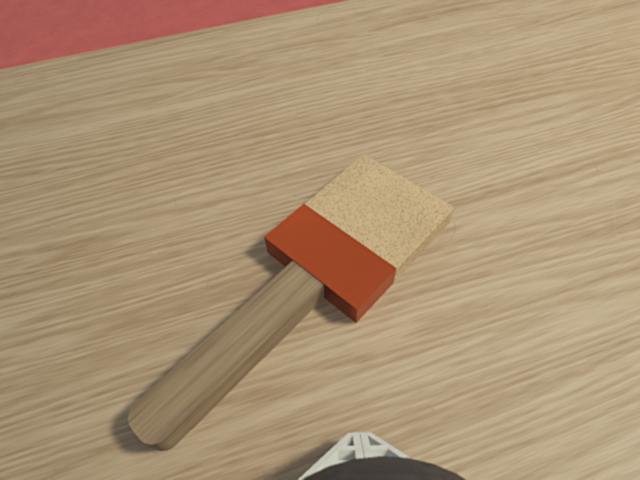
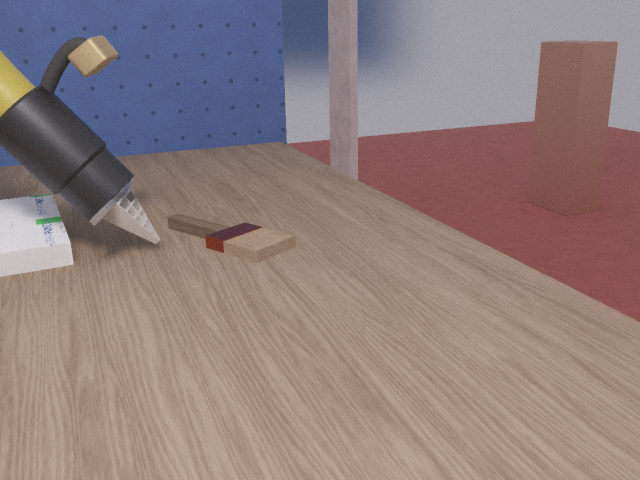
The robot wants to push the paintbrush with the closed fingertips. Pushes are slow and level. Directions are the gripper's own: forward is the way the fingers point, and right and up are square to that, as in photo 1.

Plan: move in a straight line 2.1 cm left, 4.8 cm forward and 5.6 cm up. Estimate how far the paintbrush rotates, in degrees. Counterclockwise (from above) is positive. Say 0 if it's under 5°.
-15

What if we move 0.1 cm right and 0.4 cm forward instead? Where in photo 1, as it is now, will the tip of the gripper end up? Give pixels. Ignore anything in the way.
(361, 432)
